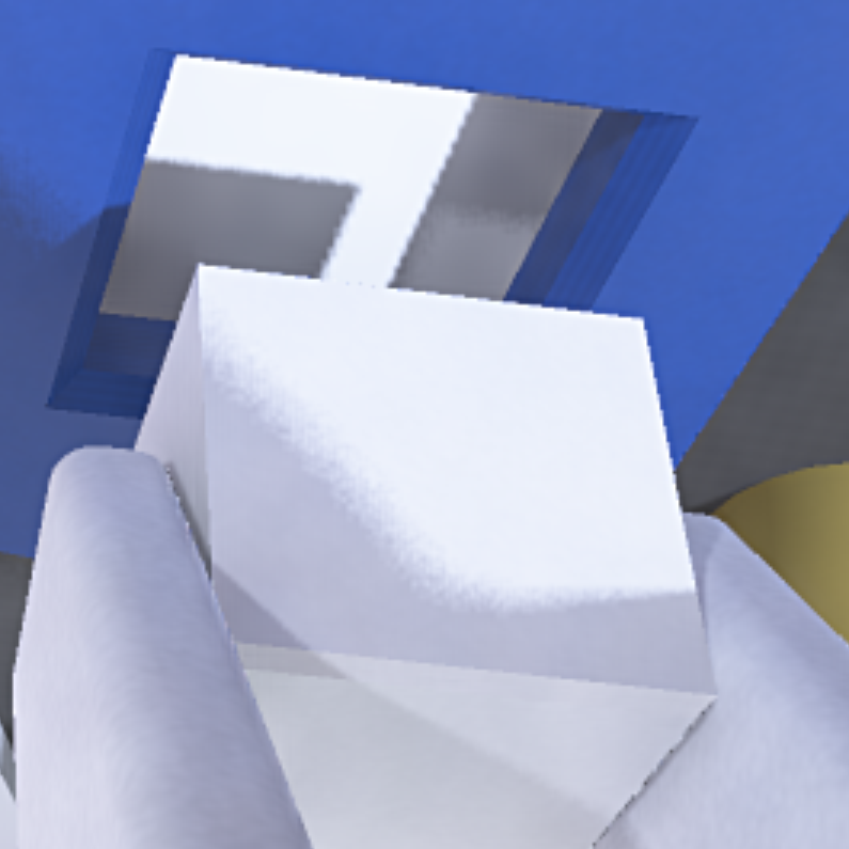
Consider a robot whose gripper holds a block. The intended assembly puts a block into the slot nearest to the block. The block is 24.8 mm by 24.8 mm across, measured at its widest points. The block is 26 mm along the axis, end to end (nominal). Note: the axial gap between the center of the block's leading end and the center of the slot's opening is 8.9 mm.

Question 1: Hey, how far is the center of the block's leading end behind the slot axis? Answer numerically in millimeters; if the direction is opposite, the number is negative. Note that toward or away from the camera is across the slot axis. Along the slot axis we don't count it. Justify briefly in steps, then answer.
Leading end at (353, 422), slot at (345, 275)
Gap along the axis ≈ 8.9 mm
Pushed straight in, it lands at (342, 311)
Its miss has a component of 34.9 px away from the viewer
Scale that way ≈ 11.09 px/mm
Offset = 34.9 / 11.09 = 3.1 mm
Answer: 3.1
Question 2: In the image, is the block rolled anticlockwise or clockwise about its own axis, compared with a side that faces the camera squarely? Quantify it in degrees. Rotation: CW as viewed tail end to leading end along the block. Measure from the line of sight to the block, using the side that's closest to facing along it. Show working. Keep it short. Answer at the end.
Across its leading end, its midline runs from (161, 400) to (542, 445)
Square to the camera, that would run from (158, 443) to (555, 401)
So it's rolled about 20° clockwise
Answer: Clockwise, 20°
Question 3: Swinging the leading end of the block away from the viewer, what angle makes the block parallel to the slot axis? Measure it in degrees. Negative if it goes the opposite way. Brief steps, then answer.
Leading end at (353, 422)
20 mm back along its center line: (380, 709)
If it were straight, that would be at (382, 709)
The difference has a component of 0.4 px toward the viewer
At about 9.76 px/mm, that's 0.4 / 9.76 = 0.0 mm
Its tail end leans asin(0.0 / 20) = 0° that way
Answer: 0
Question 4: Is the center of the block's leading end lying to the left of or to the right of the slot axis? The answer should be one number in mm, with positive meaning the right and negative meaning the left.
-0.4
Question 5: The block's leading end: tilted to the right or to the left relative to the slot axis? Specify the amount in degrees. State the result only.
0°
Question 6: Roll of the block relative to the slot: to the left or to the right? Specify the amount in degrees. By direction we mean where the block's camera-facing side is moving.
0°
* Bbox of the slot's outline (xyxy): [81, 80, 650, 438]
